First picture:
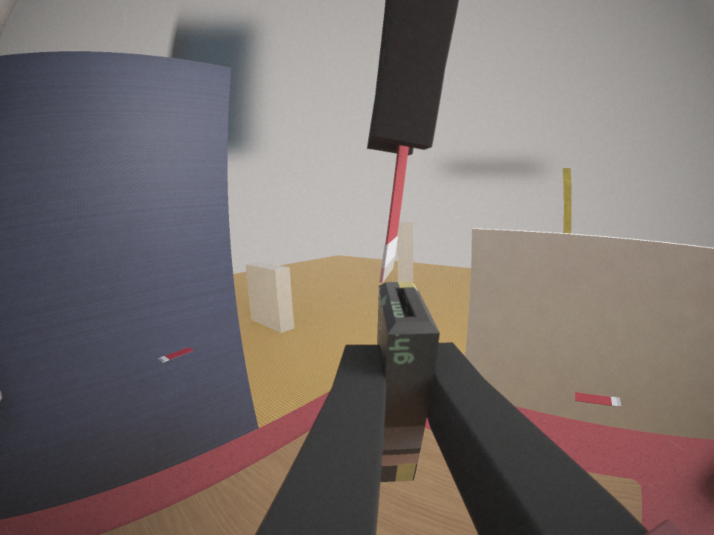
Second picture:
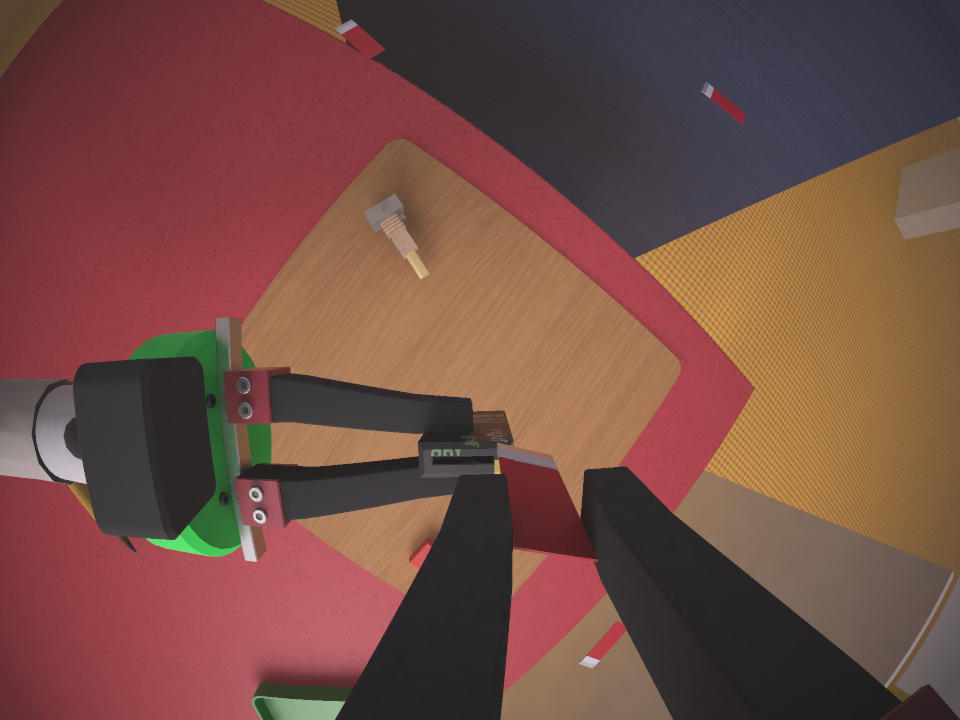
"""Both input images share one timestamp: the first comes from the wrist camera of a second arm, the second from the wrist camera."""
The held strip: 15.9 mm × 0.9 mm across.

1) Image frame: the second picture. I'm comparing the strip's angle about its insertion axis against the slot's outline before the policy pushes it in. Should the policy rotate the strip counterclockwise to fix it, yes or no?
Yes.
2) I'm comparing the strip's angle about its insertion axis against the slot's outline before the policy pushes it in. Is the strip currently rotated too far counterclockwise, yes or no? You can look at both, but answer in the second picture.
No.
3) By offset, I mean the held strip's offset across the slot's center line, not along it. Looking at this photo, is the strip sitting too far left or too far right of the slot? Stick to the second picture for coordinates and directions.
It's sitting too far right.
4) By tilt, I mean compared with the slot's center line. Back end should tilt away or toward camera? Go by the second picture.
toward
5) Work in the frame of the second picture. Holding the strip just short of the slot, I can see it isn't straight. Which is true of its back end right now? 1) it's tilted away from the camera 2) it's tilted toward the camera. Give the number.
1
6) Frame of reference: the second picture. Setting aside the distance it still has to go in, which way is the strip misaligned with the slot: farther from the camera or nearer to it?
Nearer
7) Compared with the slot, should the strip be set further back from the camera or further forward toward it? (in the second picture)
Further back
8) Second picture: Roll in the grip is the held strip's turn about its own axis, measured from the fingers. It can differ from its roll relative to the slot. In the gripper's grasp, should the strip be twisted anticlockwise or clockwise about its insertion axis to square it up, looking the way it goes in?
Anticlockwise
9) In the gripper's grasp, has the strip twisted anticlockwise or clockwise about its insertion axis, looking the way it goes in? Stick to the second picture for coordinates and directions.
Clockwise
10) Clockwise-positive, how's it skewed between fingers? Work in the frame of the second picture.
+17°
